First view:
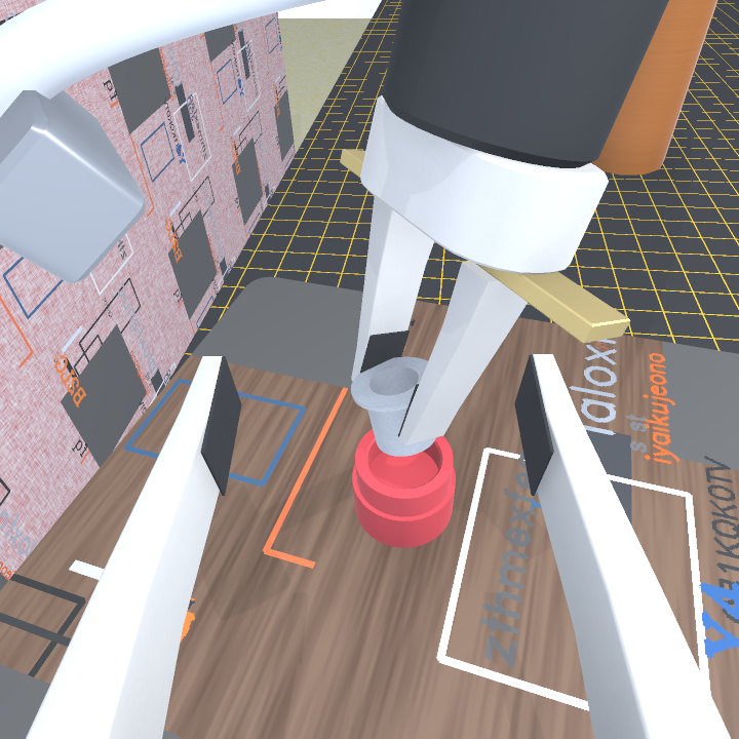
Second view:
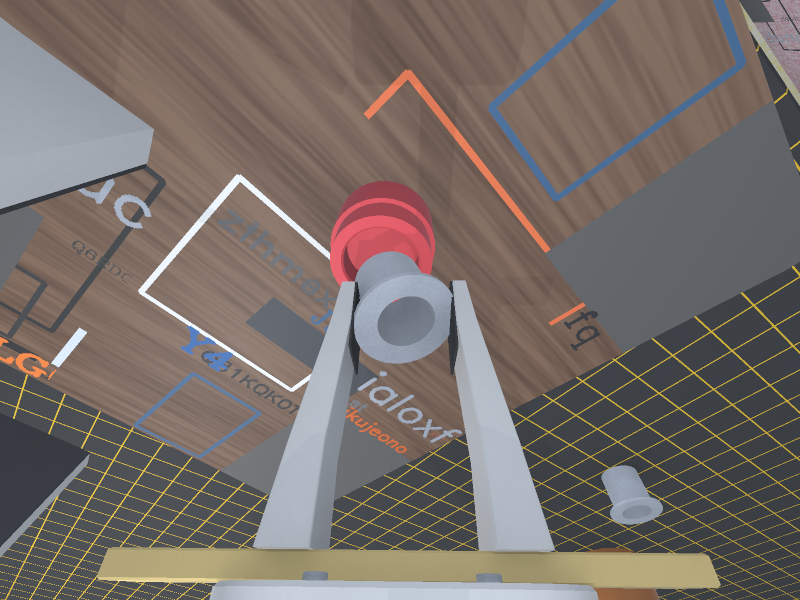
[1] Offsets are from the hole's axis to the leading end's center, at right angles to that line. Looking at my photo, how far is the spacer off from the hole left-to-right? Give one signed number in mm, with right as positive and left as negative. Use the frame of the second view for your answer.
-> +3.5 mm
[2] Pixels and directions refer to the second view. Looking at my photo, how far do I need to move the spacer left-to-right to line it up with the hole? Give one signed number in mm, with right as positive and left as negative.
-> -3.5 mm
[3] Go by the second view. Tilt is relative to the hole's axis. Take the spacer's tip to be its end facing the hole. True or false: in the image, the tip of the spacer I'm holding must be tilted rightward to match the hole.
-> True
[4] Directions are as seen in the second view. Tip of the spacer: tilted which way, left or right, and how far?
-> 15° to the left
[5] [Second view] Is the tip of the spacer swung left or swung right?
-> It's swung left.
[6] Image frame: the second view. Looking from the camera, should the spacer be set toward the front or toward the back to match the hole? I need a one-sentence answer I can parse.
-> It should be set toward the front.
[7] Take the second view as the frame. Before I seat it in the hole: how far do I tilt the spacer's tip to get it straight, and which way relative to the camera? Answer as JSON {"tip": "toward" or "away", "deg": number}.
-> {"tip": "toward", "deg": 5}
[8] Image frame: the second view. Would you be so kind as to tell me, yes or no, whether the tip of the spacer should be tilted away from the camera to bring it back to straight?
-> No
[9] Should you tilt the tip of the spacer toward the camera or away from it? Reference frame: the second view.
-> toward
